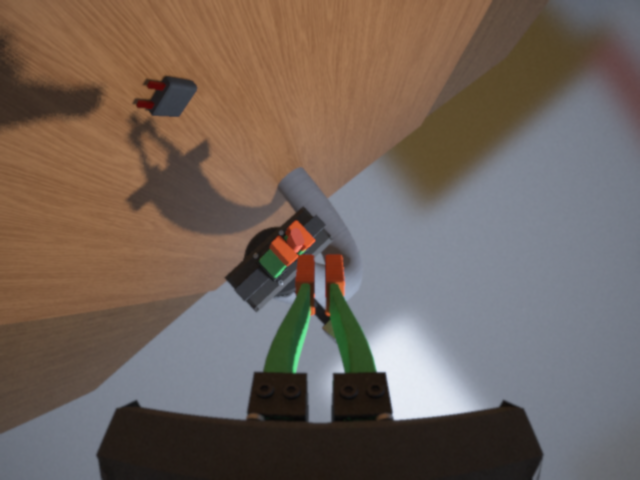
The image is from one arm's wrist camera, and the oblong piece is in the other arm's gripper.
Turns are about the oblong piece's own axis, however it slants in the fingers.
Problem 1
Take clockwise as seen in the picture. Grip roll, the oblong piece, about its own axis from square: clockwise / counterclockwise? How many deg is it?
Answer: Clockwise, 18.6°
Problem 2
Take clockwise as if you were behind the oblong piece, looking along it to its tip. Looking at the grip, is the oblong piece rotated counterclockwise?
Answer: Yes
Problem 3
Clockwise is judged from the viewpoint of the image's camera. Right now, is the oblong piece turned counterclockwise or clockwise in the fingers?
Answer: Clockwise
